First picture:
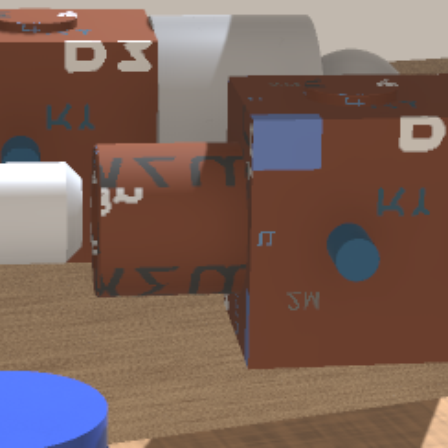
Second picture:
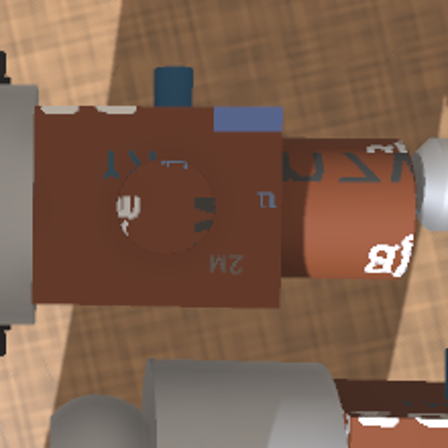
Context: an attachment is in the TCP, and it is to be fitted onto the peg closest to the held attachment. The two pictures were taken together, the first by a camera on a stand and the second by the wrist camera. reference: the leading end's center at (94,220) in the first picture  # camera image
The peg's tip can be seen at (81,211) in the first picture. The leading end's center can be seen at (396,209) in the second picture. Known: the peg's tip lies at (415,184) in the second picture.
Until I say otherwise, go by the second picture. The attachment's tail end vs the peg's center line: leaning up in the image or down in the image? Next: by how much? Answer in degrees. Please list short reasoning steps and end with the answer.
Leading end at (396,209)
50 mm back along its center line: (32,204)
If it were straight, that would be at (32,204)
The difference has a component of 0.0 px down in the image
At about 7.06 px/mm, that's 0.0 / 7.06 = 0.0 mm
Its tail end leans asin(0.0 / 50) = 0° that way
So: 0 deg

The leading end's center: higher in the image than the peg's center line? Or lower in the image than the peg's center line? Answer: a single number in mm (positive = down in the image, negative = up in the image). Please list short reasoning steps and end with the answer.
Leading end at (396,209), peg at (415,184)
Gap along the axis ≈ 1.9 mm
Pushed straight on, it lands at (410,209)
Its miss has a component of 25.2 px down in the image
Scale that way ≈ 7.32 px/mm
Offset = 25.2 / 7.32 = 3.4 mm
So: 3.4

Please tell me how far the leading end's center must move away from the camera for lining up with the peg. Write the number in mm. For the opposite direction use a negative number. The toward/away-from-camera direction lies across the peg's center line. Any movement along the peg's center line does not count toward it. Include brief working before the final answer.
The second picture: leading end at (396,209), peg at (415,184)
The first picture: leading end at (94,220), peg at (81,211)
Let g be the gap along the axis, d the offset away from the second picture's camera, and s the offset downward in the second picture
s ≈ 3.4 mm
In the second picture it looks 2.4 mm out along the axis: 0.96 g + 0.28 d = 2.4
In the first picture it looks 1.1 mm across the axis (down is positive): 0.96 d - 0.27 s = 1.1
Solving: g = 1.9 mm, d = 2.1 mm
So: -2.1
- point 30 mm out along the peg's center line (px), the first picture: (317,206)
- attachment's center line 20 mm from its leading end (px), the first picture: (250,216)
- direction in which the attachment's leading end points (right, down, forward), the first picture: [-0.98, 0.00, -0.18]
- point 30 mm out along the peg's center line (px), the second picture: (191,181)
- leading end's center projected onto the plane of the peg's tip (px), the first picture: (79,220)
